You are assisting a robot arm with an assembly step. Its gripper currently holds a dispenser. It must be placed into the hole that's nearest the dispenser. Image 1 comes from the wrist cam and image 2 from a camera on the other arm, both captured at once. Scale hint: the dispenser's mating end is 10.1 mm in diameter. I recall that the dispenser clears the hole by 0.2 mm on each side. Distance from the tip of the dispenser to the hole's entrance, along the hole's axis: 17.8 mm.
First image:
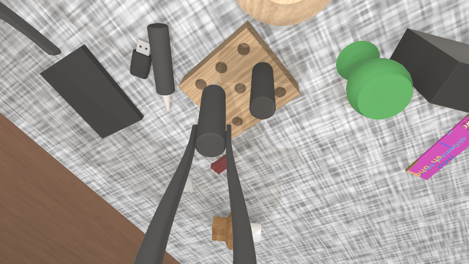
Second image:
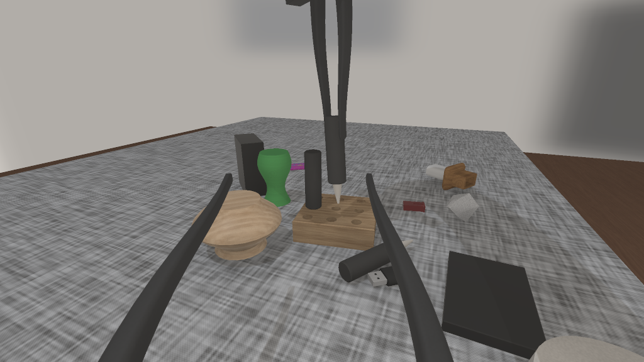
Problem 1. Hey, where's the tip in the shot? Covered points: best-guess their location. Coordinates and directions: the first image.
(214, 82)
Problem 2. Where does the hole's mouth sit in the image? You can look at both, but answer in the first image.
(221, 67)
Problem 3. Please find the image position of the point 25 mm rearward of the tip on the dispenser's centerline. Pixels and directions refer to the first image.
(213, 96)
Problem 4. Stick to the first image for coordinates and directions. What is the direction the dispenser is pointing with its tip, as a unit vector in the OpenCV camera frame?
[-0.03, -0.58, 0.81]
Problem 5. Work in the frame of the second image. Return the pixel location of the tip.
(338, 203)
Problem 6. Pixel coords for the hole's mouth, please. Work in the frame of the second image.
(331, 219)
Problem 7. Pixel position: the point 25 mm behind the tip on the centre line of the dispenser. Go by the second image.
(336, 178)
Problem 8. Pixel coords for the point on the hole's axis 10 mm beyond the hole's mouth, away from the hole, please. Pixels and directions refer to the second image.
(331, 210)
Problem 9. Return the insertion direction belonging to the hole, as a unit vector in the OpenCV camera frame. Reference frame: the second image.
[0.00, 0.94, 0.35]
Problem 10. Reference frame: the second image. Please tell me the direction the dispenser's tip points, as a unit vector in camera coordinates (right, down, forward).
[0.07, 0.96, 0.26]
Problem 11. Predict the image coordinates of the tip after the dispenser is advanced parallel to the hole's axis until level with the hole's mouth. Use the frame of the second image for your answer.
(338, 219)
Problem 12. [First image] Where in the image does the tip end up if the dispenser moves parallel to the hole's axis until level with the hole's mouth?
(217, 73)
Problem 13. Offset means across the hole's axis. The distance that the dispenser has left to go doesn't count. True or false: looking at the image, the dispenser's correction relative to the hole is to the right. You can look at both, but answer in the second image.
False
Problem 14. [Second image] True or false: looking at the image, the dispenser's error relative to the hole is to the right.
True
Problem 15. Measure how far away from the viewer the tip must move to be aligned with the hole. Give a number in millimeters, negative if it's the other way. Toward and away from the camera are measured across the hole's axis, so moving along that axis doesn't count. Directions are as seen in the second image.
-0.7
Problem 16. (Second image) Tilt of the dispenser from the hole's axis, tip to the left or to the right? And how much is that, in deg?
right, 4 degrees
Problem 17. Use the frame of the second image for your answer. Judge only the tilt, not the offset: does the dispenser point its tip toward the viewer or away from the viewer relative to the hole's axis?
toward
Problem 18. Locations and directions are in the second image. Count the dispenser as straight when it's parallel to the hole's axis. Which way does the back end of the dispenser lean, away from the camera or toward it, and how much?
Away from the camera, 5 degrees.
